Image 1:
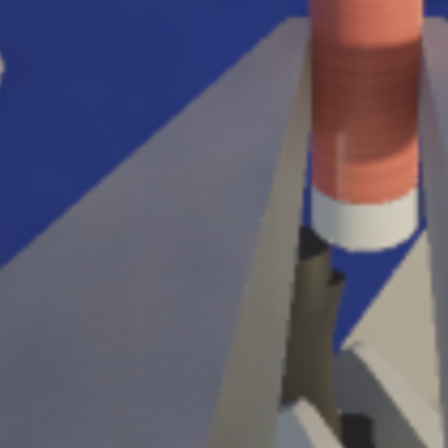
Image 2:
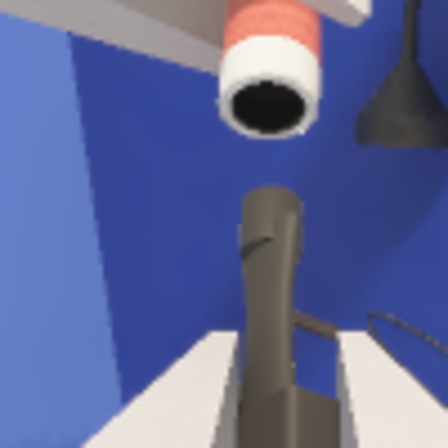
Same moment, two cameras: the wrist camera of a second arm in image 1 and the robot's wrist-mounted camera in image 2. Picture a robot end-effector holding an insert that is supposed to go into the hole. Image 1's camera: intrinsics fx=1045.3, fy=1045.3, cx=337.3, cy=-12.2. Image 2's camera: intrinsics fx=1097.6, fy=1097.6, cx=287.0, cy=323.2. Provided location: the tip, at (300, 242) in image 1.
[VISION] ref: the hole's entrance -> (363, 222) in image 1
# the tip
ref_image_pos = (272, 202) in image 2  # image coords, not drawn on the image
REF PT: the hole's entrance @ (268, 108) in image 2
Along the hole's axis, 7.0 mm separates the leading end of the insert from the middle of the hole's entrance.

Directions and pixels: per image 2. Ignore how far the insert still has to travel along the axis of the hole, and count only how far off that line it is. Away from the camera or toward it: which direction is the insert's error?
Away from the camera.

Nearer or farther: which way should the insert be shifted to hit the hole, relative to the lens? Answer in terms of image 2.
Nearer
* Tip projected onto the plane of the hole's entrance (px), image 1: (299, 196)
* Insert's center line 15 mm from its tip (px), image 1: (300, 335)

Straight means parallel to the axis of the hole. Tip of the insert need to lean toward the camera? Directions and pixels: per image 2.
No

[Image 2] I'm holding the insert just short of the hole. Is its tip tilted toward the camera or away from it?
Toward the camera.
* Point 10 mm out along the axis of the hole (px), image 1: (363, 291)
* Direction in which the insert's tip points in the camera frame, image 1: [0.01, -0.93, -0.35]
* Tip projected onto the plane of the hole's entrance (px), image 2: (274, 161)
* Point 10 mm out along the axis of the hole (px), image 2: (264, 169)
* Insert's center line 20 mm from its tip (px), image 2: (268, 334)

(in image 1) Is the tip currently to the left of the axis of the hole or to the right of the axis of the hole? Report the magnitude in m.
0.0081 m left

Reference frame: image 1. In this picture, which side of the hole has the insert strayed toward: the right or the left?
It has strayed toward the left.
